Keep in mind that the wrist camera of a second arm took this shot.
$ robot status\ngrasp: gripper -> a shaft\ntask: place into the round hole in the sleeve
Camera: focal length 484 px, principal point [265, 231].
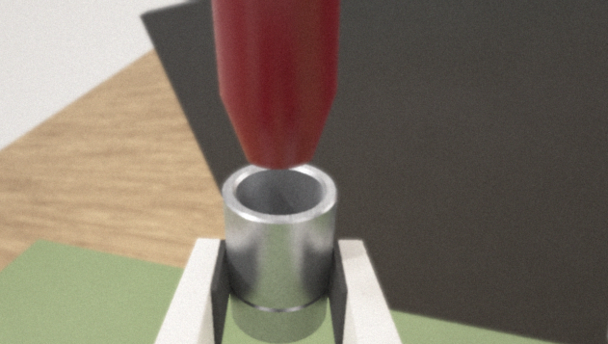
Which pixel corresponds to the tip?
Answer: [279, 155]
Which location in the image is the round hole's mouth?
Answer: [279, 188]
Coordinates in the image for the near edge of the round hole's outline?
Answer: [279, 213]
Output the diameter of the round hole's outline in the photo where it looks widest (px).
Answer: 88
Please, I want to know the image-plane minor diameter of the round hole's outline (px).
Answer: 47
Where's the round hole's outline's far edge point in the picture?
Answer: [279, 166]
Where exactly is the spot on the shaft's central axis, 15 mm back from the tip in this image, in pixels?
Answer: [277, 54]
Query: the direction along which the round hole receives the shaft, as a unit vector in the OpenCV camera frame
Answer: [0.01, 0.80, 0.61]
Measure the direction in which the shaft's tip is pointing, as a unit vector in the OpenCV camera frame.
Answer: [0.04, 0.85, 0.53]
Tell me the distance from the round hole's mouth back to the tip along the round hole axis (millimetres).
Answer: 14.0
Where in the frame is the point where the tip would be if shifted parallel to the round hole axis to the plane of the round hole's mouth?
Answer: [279, 228]
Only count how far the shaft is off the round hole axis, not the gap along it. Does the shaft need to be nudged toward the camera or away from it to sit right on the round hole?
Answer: Away from it
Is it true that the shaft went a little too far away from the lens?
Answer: No
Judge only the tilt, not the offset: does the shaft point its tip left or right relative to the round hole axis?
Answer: right
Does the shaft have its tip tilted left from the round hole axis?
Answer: no
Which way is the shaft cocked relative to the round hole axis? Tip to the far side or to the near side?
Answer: near side
